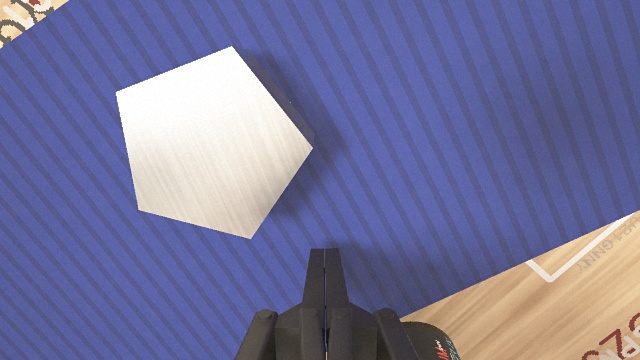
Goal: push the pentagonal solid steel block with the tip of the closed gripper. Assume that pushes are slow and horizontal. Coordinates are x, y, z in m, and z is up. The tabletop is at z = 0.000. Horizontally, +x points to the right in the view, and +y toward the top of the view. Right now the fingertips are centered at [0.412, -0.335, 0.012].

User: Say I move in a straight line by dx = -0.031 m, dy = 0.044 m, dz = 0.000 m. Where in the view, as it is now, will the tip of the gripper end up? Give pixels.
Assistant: [253, 178]

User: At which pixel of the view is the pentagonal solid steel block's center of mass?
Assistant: [220, 143]

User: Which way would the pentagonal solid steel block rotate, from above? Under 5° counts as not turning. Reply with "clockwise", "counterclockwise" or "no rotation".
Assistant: no rotation
